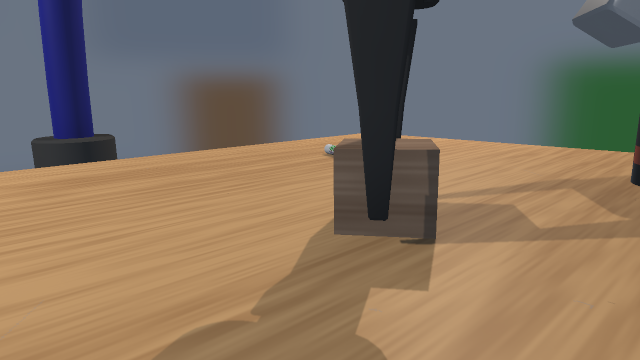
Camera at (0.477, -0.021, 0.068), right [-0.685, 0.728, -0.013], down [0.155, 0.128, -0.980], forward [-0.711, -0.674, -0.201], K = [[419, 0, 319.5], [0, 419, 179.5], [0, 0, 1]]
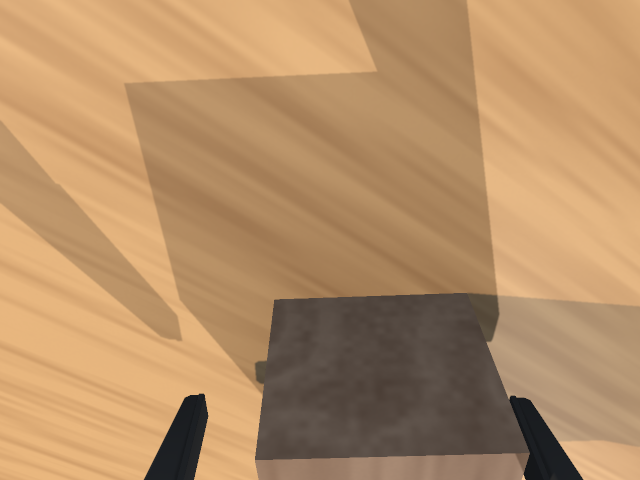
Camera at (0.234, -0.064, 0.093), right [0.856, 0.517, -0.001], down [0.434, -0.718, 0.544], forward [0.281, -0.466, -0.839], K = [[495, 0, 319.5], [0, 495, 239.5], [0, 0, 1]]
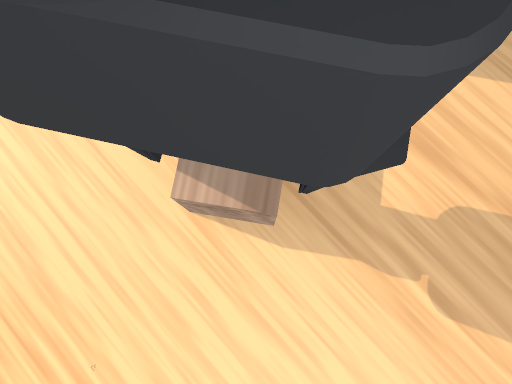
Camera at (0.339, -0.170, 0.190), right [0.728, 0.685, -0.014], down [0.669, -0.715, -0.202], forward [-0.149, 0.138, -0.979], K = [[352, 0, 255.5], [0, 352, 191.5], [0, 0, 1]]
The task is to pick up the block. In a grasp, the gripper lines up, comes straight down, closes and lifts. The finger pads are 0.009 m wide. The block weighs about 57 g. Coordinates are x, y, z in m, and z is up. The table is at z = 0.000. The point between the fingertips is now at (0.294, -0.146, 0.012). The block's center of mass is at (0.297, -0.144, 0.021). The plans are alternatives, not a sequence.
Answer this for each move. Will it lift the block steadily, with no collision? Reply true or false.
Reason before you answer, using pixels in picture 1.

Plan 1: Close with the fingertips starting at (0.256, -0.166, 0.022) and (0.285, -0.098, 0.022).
Open fingertips: (393, 166) and (479, 190)
Their height above the table: 0.022 m
Way in: clear.
The fingers overlap it by 0.020 m from their tips.
They meet a corner or a slope.
That's too steep for friction to hold.
Answer: false

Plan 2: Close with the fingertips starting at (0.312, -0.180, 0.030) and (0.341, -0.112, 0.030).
Open fingertips: (314, 163) and (387, 189)
Their height above the table: 0.030 m
Way in: clear.
The fingers overlap it by 0.012 m from their tips.
They only catch its edge, so the first finger pushes it aside.
Answer: false

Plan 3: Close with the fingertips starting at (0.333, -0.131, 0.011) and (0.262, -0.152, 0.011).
Open fingertips: (362, 221) and (407, 188)
Their height above the table: 0.011 m
Way in: clear.
The fingers overlap it by 0.031 m from their tips.
Width at the pads: 0.050 m
Once gripped, the pads press on it about 15° from head-on.
Weight: about 57 g
Center of mass: (385, 183), 0.002 m horizontally from the middle of where it's gripped
The pads can hold that.
Answer: true
